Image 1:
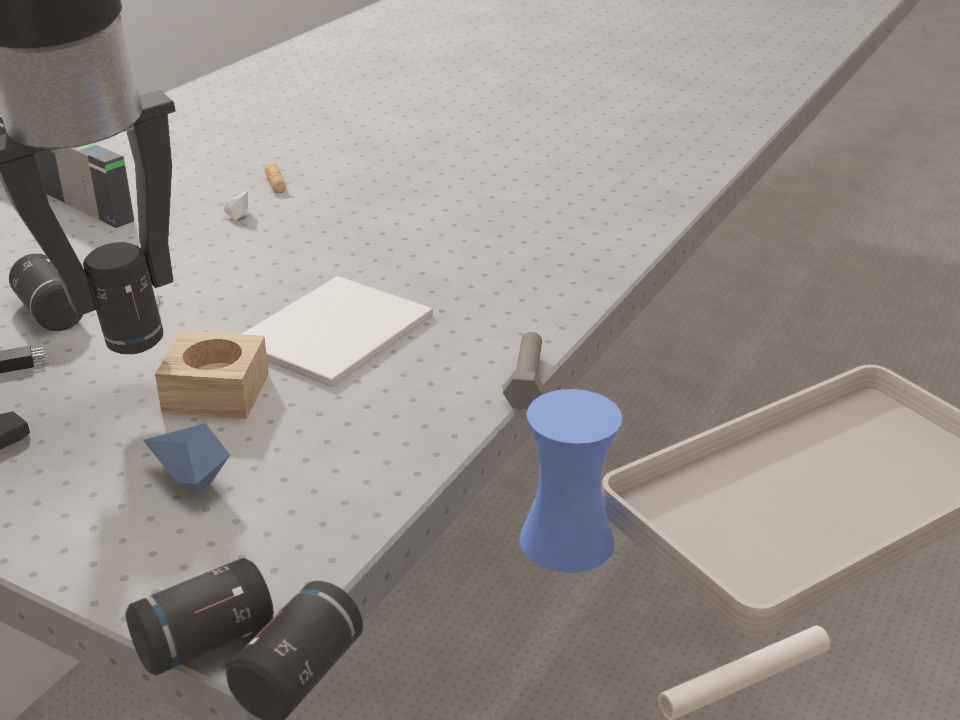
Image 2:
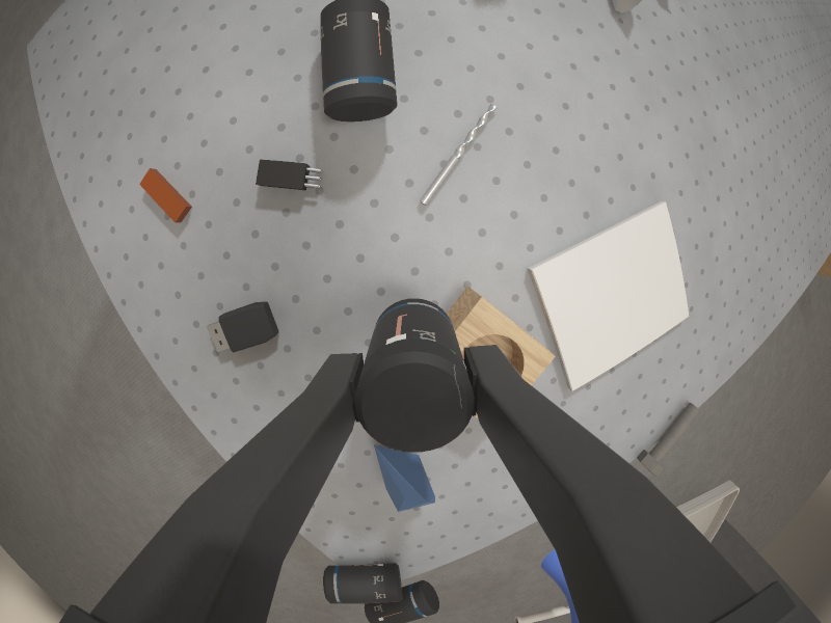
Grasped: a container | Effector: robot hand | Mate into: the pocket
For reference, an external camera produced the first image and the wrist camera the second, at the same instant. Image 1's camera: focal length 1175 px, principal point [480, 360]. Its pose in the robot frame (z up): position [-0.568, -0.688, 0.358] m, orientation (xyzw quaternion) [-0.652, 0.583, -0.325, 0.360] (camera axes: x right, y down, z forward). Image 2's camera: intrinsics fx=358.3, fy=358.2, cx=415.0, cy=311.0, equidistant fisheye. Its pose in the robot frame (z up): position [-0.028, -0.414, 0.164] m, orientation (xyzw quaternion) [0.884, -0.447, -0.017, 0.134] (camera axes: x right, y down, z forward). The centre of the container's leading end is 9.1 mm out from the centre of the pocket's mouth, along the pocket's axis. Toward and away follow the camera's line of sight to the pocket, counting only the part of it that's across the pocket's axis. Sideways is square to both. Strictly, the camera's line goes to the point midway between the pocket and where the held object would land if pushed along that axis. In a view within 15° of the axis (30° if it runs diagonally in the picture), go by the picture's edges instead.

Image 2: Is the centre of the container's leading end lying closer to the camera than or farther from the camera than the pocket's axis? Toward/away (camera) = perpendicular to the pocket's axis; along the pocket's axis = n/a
closer
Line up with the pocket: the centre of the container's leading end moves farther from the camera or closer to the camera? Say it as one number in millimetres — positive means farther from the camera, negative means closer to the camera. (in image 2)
33.4
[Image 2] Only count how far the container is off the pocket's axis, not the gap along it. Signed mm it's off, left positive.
21.2 mm
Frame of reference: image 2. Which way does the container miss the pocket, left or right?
left
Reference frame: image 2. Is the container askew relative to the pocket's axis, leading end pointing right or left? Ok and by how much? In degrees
right, 5°
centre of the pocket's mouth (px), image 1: [212, 354]
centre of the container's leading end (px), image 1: [135, 340]
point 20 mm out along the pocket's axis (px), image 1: [207, 321]
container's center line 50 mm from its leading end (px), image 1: [113, 259]
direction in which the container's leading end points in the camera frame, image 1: [0.05, 0.80, 0.59]
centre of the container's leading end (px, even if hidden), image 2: [414, 335]
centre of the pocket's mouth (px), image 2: [490, 368]
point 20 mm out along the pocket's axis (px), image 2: [505, 388]
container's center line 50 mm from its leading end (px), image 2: [414, 405]
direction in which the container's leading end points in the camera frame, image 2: [-0.01, -0.29, 0.96]
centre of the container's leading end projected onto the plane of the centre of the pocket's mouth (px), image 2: [412, 328]
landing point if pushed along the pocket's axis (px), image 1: [138, 354]
